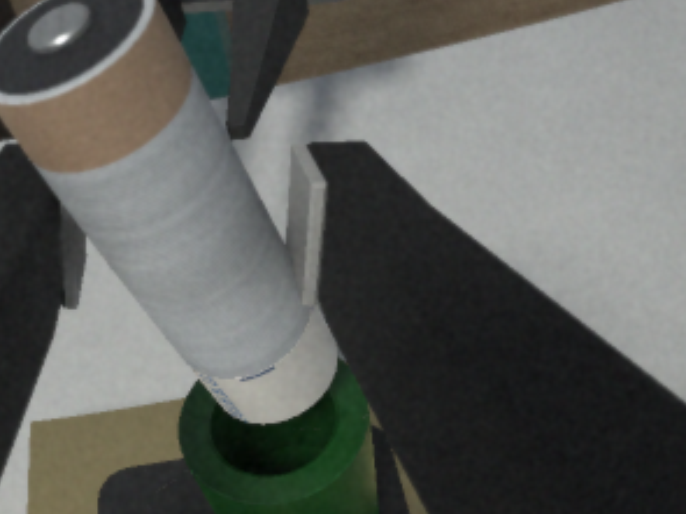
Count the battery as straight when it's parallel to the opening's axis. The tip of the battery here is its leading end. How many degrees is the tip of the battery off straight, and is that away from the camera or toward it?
2°, toward the camera

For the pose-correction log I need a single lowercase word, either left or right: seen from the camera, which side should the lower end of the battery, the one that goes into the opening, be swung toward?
left

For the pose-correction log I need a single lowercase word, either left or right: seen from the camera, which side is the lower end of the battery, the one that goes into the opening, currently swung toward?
right

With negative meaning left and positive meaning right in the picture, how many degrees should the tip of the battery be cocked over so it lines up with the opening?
-10°

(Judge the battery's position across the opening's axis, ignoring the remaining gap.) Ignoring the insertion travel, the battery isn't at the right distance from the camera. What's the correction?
Bring it closer to the camera.

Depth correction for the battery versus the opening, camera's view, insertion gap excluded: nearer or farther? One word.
nearer

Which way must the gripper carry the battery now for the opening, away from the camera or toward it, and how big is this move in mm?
Toward the camera, 2 mm.

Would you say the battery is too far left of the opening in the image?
No
